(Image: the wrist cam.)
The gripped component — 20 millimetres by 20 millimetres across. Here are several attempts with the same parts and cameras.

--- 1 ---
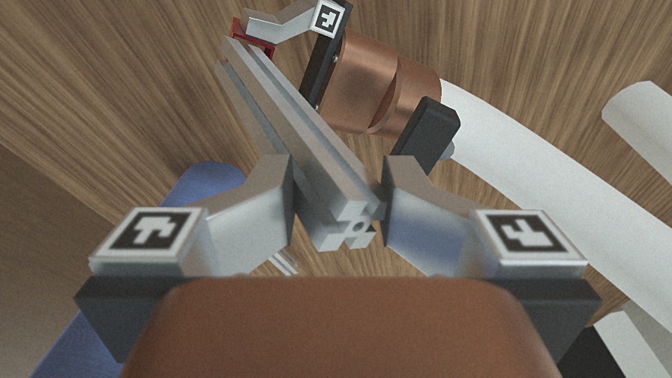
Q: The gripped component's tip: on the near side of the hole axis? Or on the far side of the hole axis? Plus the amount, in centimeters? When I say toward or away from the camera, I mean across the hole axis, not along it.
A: Near side, 0.20 cm
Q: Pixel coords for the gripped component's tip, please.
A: [236, 59]
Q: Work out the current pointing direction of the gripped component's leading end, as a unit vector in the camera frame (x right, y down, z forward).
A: [-0.47, -0.63, 0.62]

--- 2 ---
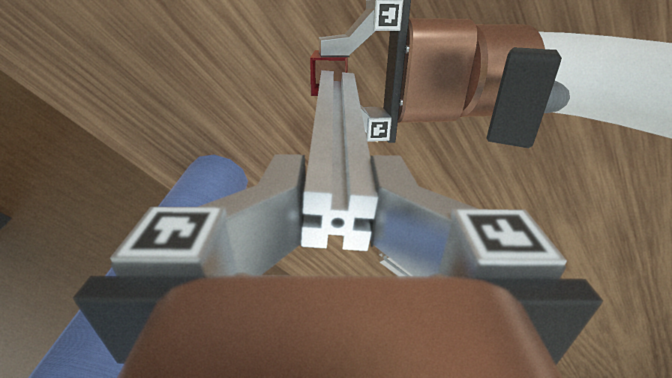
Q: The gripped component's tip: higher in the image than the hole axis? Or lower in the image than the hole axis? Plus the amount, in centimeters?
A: Lower, 0.43 cm
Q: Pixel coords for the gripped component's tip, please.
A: [336, 88]
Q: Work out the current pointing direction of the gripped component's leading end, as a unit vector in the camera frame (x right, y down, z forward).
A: [0.00, -0.56, 0.83]

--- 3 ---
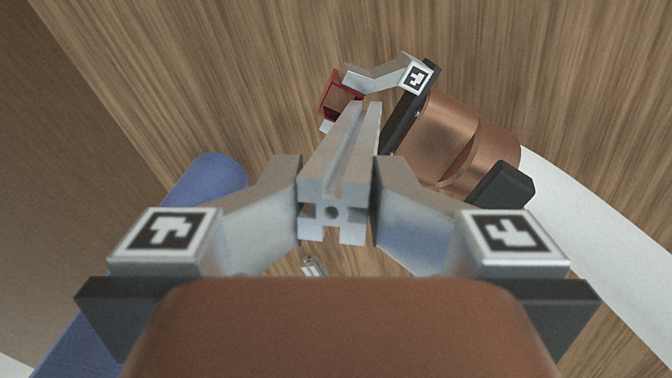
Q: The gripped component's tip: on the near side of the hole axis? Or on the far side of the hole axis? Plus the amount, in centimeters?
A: Far side, 0.62 cm
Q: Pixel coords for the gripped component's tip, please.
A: [365, 116]
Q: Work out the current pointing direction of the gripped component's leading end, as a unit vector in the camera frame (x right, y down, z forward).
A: [0.16, -0.41, 0.90]

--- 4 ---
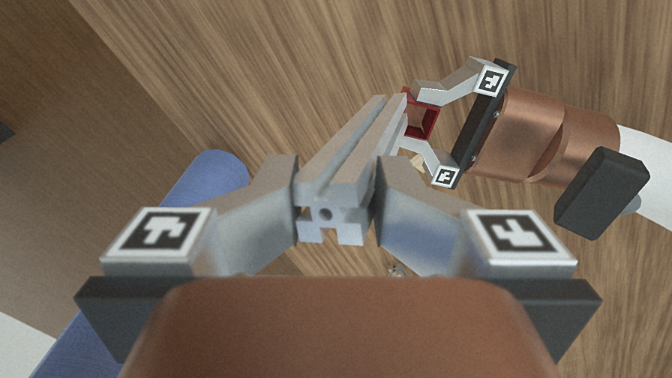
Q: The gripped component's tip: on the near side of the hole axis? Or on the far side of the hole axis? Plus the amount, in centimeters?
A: Near side, 1.67 cm
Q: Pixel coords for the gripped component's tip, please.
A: [391, 109]
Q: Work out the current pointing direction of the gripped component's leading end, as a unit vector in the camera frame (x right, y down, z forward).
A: [0.29, -0.44, 0.85]
